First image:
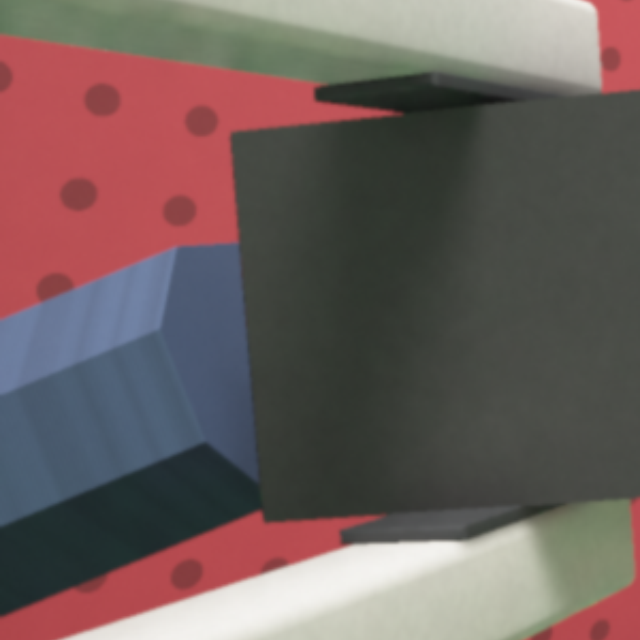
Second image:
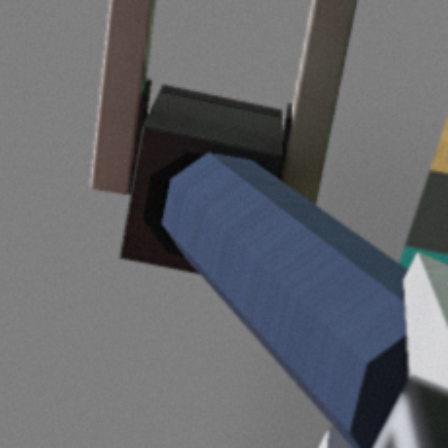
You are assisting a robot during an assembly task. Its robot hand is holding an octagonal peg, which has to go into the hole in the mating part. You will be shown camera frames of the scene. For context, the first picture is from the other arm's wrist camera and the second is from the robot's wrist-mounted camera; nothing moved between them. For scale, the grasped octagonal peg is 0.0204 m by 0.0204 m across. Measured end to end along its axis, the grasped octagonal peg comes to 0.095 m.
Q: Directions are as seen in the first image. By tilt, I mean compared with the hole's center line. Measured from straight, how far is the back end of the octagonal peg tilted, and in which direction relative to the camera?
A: 5°, toward the camera
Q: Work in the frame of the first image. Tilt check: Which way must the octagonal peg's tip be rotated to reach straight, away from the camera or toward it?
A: The tip must be rotated 5° toward the camera.
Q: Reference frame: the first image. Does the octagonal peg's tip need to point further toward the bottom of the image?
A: Yes
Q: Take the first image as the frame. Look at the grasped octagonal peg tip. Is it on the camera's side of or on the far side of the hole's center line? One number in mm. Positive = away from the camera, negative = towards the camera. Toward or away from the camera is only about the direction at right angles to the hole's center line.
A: -2.1
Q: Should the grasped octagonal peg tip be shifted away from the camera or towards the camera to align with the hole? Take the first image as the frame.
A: away
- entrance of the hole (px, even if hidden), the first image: (350, 311)
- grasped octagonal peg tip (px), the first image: (259, 367)
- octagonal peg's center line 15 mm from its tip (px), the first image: (81, 440)
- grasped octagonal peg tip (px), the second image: (218, 209)
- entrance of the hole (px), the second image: (199, 208)
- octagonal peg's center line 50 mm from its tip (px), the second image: (307, 289)
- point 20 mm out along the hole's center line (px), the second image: (192, 239)
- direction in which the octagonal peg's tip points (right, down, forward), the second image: [-0.31, -0.31, 0.90]
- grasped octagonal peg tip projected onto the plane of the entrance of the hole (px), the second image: (220, 200)
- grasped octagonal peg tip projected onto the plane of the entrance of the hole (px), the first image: (337, 360)
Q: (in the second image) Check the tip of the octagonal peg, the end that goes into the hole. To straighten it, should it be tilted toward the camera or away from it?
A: Toward the camera
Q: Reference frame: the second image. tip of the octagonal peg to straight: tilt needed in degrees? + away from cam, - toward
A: -5°
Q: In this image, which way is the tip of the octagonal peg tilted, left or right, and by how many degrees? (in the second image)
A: Left, 17 degrees
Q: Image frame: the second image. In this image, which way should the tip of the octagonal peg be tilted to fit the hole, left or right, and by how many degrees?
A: Right, 17 degrees
